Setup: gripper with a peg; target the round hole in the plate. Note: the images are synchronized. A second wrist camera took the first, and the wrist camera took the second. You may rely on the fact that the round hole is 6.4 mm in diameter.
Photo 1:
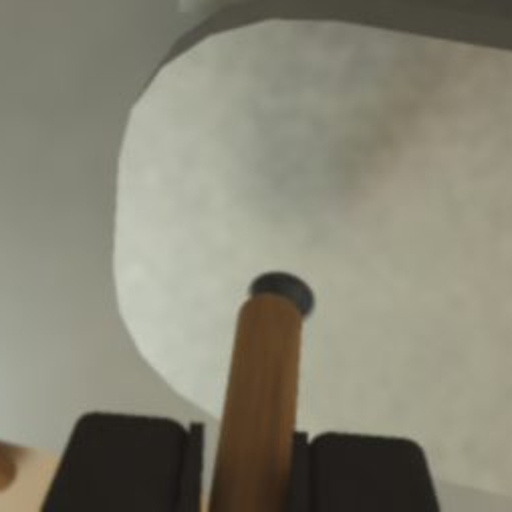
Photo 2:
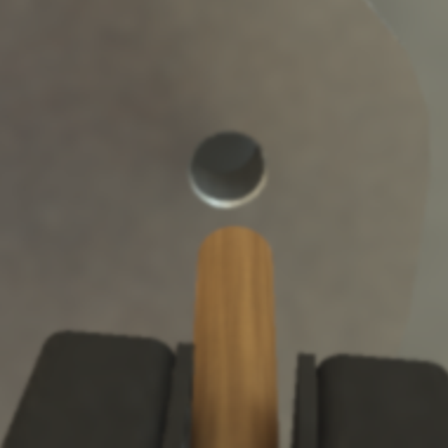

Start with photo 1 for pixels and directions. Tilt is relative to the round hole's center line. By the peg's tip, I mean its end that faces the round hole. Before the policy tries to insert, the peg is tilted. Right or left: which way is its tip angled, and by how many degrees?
Left, 4.8 degrees
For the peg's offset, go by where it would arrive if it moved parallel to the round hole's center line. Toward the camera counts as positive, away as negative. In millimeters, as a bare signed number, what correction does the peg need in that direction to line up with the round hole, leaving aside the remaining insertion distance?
-4.0
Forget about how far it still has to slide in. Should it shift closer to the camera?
No
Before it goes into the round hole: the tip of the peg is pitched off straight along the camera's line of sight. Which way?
Away from the lens
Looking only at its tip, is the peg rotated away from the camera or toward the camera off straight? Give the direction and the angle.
Away from the camera, 6.9°
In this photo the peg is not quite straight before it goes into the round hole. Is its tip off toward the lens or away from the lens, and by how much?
Away from the lens, 6.9°
